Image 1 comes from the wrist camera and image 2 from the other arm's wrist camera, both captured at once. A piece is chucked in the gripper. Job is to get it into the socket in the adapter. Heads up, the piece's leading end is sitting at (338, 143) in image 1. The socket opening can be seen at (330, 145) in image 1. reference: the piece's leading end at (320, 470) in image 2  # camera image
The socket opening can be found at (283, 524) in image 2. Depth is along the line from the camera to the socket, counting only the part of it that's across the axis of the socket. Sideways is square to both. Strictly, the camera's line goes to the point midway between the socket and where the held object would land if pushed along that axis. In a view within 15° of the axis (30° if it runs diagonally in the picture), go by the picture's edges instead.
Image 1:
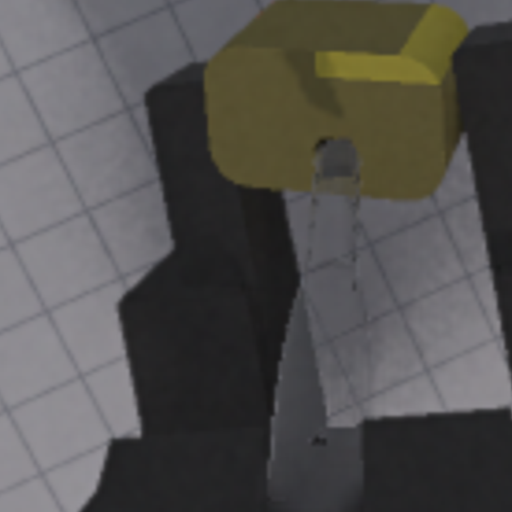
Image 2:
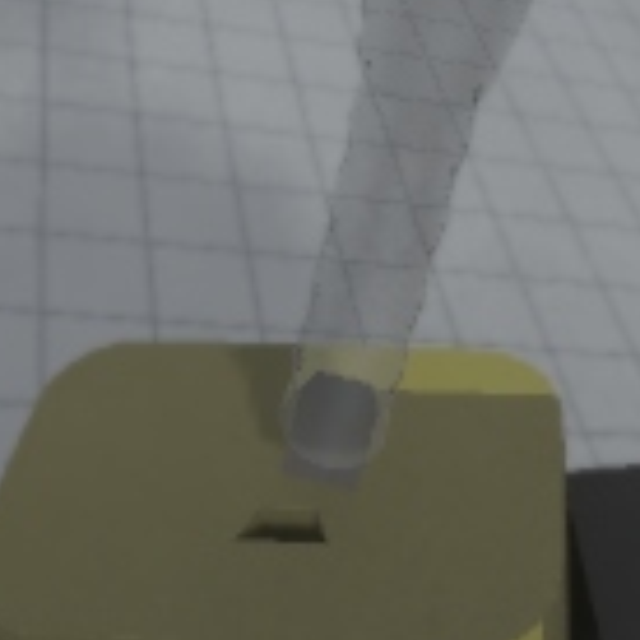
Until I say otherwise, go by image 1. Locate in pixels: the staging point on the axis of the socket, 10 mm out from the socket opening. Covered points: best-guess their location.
(308, 177)

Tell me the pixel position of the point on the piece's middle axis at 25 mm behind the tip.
(333, 245)

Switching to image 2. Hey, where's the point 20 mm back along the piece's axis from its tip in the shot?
(379, 243)

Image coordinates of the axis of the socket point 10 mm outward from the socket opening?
(267, 404)

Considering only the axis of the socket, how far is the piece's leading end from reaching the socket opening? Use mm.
3 mm

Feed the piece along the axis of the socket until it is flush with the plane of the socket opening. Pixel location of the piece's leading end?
(324, 501)

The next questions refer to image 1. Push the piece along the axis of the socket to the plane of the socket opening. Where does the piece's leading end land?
(344, 135)

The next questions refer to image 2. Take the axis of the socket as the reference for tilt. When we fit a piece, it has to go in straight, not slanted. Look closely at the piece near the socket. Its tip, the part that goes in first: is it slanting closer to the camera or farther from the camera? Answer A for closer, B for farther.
B

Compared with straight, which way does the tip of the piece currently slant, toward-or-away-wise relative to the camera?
Away from the camera

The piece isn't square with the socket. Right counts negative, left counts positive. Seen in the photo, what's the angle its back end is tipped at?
-14°

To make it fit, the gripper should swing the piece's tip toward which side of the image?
Right

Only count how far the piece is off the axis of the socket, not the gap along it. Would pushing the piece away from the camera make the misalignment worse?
Yes
